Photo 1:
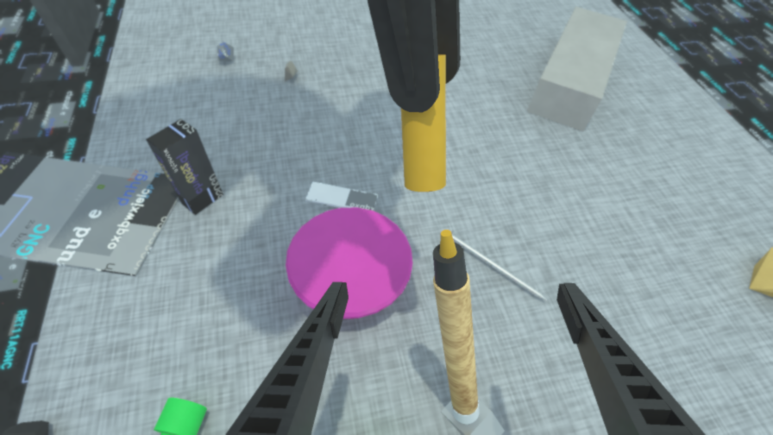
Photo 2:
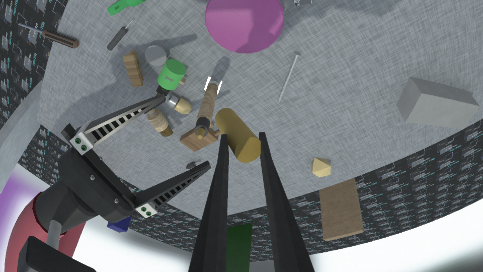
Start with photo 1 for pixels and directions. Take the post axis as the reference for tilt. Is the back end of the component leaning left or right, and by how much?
Right, 6°

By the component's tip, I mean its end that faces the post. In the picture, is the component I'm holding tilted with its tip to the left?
Yes

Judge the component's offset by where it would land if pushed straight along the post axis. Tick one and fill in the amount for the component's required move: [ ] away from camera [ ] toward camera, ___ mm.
Toward camera, 27 mm

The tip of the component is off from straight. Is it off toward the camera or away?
toward

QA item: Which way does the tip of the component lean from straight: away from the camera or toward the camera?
The tip leans 17° toward the camera.

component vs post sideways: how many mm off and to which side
5 mm, left

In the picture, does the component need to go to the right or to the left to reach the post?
It needs to go to the right.

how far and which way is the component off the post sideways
5 mm left
